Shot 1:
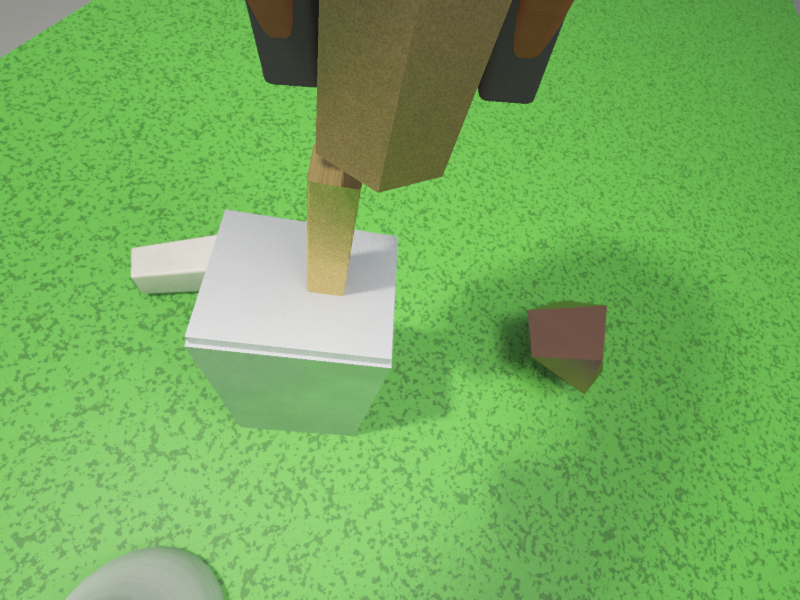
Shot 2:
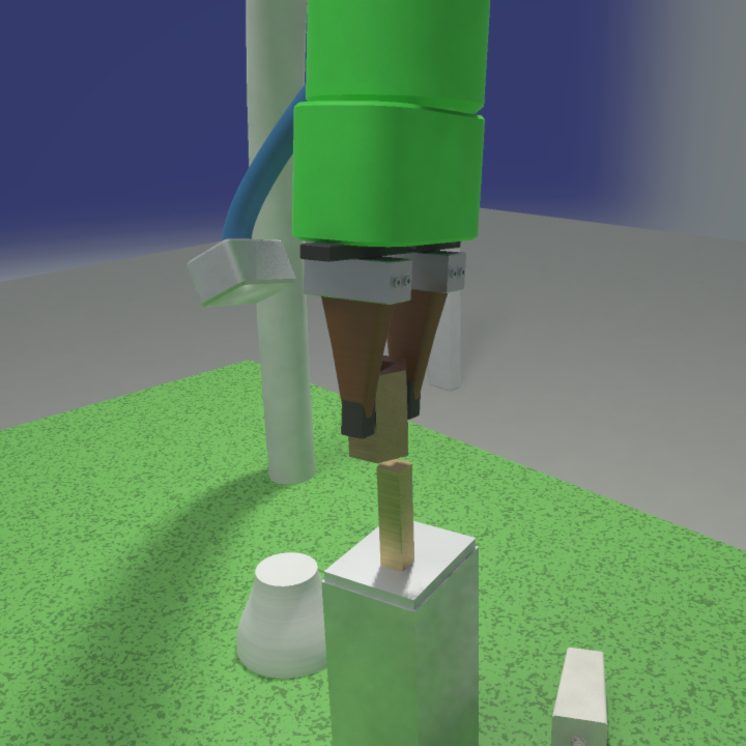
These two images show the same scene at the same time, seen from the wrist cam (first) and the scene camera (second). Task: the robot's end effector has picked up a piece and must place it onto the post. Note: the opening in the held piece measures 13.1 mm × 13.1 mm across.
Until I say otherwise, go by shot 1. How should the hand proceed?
Move the piece 9.3 mm left and 1.9 mm to the far side. Then slide it straight on.
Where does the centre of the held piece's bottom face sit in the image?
(382,140)
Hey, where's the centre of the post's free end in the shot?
(337,165)
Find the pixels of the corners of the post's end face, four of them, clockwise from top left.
(314,142), (365,152), (361,190), (306,180)
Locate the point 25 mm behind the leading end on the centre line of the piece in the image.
(407,18)
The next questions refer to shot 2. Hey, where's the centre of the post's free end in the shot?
(394,465)
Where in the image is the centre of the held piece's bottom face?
(379,449)
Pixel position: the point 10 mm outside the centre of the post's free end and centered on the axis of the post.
(393,445)
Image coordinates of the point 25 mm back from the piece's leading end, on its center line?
(377,398)
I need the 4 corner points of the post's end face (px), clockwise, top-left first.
(375,467), (389,457), (412,462), (398,473)
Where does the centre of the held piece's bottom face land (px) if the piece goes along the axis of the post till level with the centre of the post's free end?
(380,471)
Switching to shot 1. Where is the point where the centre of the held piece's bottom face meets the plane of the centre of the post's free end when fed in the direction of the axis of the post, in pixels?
(375,178)
